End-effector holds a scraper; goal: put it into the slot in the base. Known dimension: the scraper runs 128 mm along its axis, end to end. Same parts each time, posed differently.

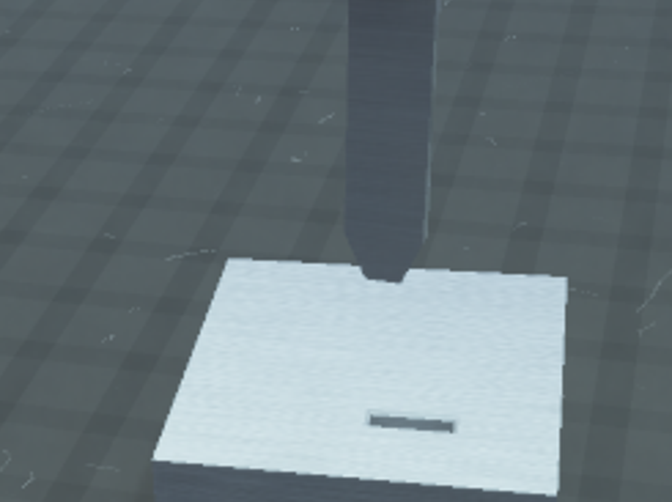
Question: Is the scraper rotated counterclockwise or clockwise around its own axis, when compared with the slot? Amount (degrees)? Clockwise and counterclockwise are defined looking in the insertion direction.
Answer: 10 deg clockwise
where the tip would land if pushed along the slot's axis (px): [378, 418]
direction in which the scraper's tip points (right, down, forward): [0.08, 0.80, 0.59]

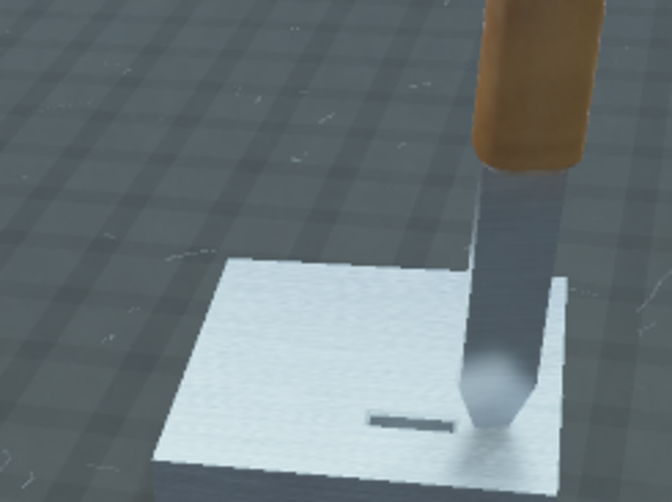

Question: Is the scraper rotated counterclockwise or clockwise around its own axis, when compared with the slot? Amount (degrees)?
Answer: 16 deg counterclockwise
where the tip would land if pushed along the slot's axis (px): [490, 427]
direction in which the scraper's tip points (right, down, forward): [0.05, 0.80, 0.60]

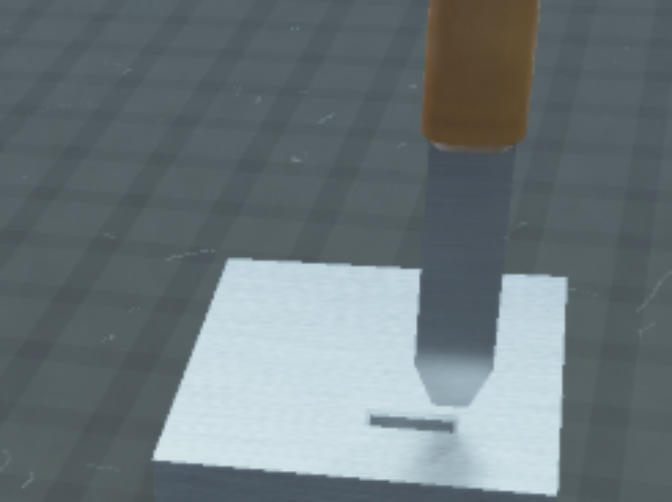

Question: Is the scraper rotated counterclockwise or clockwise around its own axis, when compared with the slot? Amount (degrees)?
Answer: 0 deg
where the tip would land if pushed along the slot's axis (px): [449, 422]
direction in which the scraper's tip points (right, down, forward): [0.07, 0.80, 0.60]

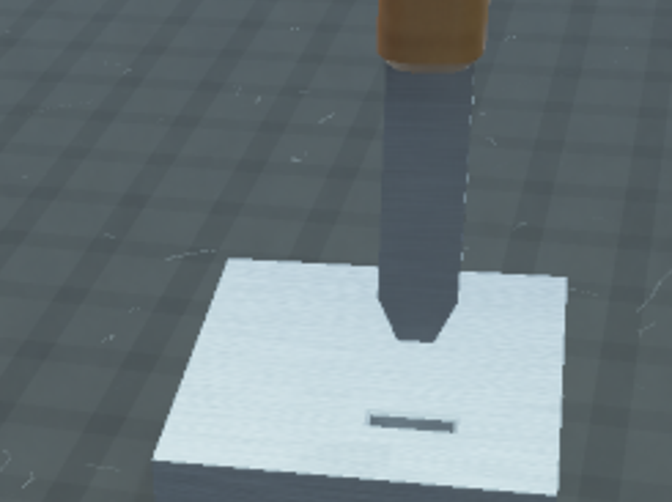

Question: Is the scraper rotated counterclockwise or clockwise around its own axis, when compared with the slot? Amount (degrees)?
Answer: 0 deg
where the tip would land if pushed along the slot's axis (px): [411, 420]
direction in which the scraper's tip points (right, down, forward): [0.08, 0.80, 0.59]
